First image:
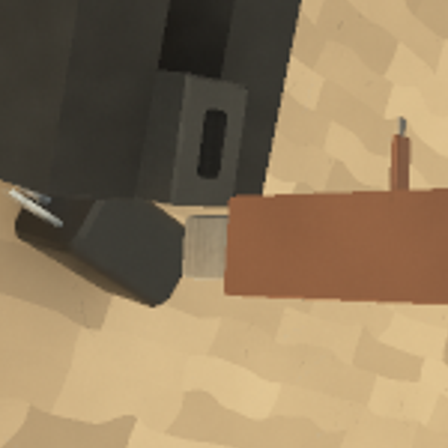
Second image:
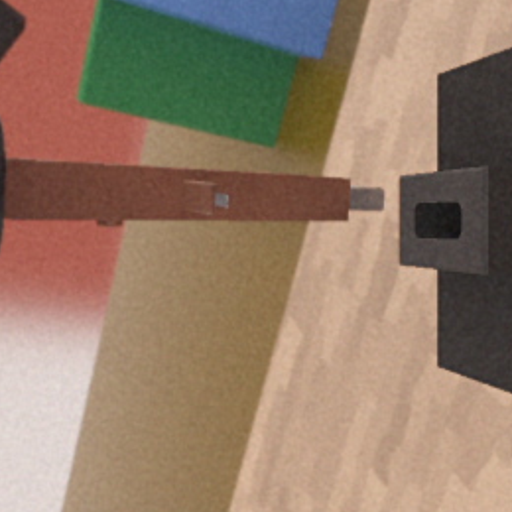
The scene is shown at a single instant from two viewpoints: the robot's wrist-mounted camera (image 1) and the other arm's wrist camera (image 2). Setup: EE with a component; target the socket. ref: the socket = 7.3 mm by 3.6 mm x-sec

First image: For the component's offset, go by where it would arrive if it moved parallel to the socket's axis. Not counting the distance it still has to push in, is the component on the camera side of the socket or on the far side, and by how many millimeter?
On the camera side, 1.4 mm.
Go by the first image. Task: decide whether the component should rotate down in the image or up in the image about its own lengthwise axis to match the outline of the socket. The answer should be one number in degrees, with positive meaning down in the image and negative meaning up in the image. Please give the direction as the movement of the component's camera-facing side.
5.6
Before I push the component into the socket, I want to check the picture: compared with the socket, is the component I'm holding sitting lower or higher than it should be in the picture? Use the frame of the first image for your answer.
lower
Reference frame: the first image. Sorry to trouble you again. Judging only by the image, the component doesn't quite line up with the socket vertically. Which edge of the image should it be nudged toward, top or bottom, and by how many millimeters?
Top, 11.0 mm
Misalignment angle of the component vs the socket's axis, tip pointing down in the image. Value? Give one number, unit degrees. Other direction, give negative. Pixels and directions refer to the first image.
10.4
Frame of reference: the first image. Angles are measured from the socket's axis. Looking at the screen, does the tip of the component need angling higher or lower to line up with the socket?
Higher
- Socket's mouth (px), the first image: [212, 144]
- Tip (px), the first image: [192, 247]
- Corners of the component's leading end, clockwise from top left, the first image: [185, 215], [202, 218], [198, 279], [181, 277]
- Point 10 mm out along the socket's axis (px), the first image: [286, 156]
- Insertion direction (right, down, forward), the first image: [-0.80, -0.20, 0.57]
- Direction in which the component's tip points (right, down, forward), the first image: [-0.81, -0.02, 0.59]
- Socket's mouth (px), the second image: [436, 220]
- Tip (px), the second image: [365, 198]
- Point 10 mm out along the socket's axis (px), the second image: [348, 220]
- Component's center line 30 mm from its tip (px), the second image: [101, 189]
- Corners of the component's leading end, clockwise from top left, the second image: [347, 184], [386, 187], [384, 212], [346, 207]
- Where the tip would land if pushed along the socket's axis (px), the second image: [376, 198]
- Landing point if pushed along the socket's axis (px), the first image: [182, 245]
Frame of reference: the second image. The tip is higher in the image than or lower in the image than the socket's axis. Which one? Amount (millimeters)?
Higher, 2.3 mm
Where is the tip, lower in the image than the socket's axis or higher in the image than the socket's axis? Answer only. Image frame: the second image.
Higher
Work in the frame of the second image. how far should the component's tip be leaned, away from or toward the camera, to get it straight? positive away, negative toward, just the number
-10.5°
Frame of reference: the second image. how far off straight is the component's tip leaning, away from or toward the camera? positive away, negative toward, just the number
+10.5°
